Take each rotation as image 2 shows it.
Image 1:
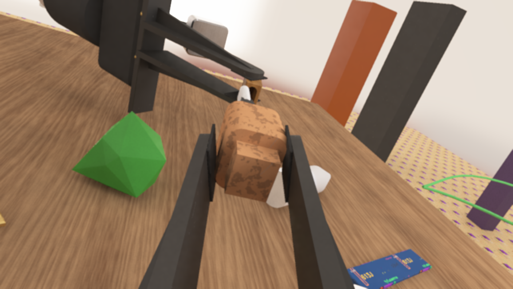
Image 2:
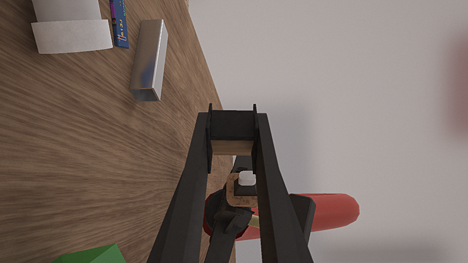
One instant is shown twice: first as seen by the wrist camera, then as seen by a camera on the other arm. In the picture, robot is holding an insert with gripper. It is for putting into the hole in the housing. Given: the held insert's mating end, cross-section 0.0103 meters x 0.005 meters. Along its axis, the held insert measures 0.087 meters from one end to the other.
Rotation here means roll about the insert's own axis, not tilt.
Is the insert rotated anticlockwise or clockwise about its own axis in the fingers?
Anticlockwise
